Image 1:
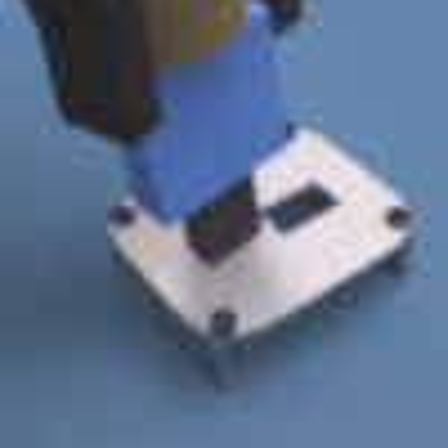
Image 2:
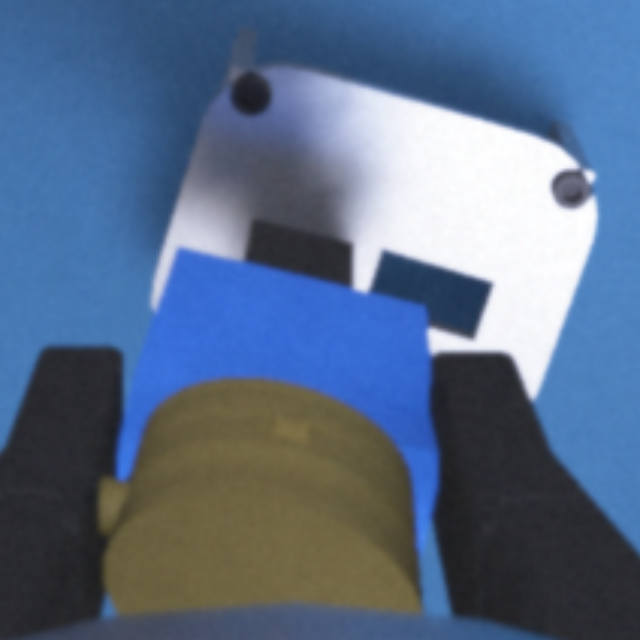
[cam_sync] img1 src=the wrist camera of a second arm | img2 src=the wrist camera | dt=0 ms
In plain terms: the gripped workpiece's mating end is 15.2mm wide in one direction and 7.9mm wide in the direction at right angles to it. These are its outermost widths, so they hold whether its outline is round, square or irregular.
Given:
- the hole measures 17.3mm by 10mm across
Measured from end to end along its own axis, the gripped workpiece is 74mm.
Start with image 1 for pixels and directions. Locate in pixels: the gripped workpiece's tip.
[226, 242]
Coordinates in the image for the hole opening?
[299, 207]
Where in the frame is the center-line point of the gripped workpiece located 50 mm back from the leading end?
[186, 51]
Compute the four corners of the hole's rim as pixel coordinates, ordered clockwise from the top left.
[256, 211], [314, 179], [343, 202], [283, 236]
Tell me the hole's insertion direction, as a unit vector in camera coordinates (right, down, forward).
[0.07, 0.77, 0.64]
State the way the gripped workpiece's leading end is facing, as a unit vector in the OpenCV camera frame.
[0.18, 0.79, 0.59]
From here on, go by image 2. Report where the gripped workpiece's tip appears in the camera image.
[298, 255]
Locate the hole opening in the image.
[428, 295]
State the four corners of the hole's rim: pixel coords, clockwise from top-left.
[382, 247], [496, 281], [475, 342], [362, 308]
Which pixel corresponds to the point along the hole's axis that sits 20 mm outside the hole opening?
[442, 379]
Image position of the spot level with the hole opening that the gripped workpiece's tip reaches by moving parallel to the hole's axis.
[298, 252]
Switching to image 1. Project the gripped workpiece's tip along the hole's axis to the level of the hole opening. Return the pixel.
[226, 245]
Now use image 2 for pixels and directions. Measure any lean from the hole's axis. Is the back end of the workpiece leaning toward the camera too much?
Yes
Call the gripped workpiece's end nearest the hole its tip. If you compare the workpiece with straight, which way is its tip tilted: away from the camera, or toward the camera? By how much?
Away from the camera, 7 degrees
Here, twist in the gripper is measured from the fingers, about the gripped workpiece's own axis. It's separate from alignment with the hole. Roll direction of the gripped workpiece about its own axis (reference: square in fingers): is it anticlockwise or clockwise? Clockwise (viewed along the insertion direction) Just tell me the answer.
clockwise
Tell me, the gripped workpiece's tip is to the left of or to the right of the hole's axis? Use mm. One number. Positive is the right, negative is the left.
-18.6
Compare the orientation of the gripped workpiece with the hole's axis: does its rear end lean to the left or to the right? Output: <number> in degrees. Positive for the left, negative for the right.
1
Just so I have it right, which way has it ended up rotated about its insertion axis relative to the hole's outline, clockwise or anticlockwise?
Anticlockwise
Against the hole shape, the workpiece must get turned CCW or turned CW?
CW
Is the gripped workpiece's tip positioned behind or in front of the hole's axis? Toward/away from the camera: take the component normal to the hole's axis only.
in front
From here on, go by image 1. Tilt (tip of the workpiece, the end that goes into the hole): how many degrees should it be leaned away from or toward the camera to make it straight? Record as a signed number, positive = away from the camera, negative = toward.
2°
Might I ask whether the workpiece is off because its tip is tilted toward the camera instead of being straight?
Yes
